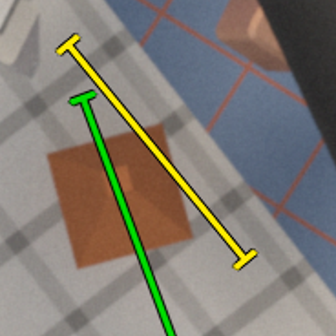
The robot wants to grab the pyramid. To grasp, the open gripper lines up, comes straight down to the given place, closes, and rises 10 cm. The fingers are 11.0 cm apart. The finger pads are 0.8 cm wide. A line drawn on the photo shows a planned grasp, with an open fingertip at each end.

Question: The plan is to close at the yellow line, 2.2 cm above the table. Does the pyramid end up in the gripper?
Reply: No.
